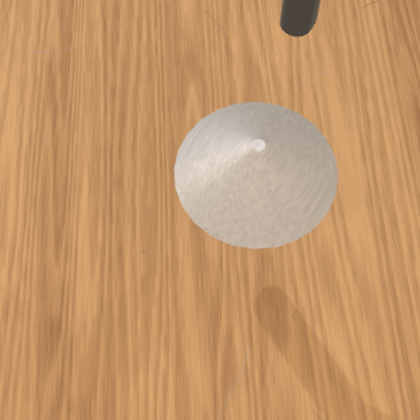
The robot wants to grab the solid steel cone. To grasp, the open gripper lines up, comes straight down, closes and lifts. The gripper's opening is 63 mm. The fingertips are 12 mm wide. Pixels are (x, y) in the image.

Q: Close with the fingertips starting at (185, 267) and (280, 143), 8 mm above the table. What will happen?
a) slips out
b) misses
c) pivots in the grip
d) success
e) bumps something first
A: e
